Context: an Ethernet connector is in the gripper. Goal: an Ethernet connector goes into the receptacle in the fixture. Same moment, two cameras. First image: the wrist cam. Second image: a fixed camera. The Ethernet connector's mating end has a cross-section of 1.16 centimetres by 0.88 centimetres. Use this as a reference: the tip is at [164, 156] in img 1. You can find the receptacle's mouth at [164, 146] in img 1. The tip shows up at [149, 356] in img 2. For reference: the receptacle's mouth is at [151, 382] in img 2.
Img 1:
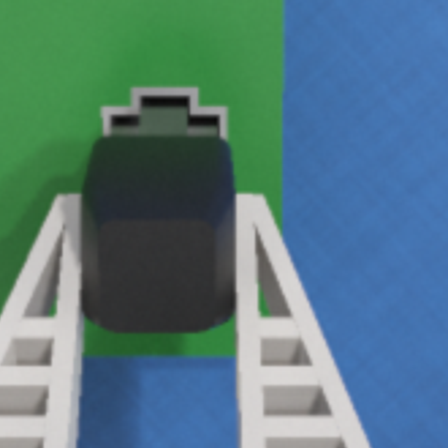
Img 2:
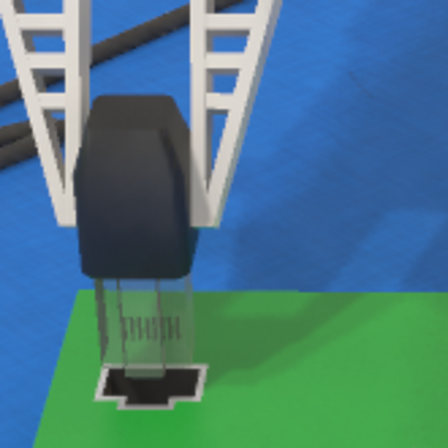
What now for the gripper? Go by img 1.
It's lined up and straight, so slide it straight in.
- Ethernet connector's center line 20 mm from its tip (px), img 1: [160, 218]
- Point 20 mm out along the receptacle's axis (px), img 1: [161, 204]
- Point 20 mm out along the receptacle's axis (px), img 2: [140, 247]
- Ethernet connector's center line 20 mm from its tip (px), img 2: [138, 219]
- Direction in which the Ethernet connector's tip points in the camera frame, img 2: [0.03, 0.82, 0.58]
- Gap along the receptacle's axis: 4.0 mm
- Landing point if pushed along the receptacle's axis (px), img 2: [151, 382]
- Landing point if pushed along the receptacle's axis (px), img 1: [164, 146]
